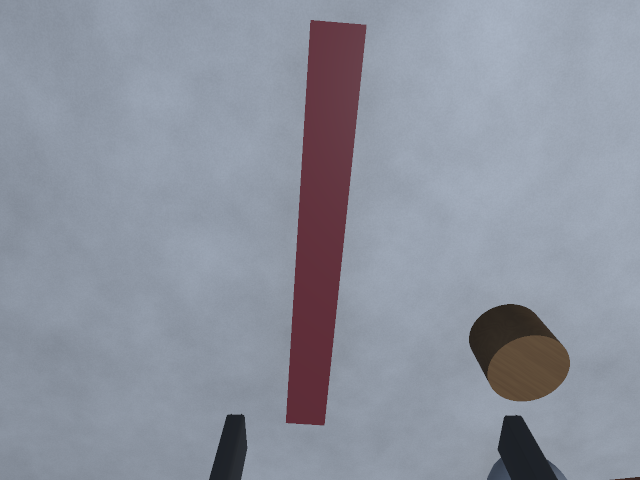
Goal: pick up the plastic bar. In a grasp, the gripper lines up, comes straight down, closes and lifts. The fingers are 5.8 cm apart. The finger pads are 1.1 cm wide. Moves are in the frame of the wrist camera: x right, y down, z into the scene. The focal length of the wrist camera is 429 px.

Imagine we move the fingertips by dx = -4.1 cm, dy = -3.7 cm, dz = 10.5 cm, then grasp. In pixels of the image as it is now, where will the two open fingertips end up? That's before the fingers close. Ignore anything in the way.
(198, 254) and (320, 254)

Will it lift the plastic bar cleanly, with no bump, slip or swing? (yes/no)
no

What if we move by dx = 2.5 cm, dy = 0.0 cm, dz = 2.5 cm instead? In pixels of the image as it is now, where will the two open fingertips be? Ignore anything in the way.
(346, 390) and (547, 391)

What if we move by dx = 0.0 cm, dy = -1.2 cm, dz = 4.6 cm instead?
(269, 332) and (442, 333)

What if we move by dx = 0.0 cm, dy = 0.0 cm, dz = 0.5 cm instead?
(250, 420) and (490, 421)

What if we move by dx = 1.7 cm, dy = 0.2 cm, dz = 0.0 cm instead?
(320, 436) and (573, 437)

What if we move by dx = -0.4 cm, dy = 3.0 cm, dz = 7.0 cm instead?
(267, 426) and (414, 427)
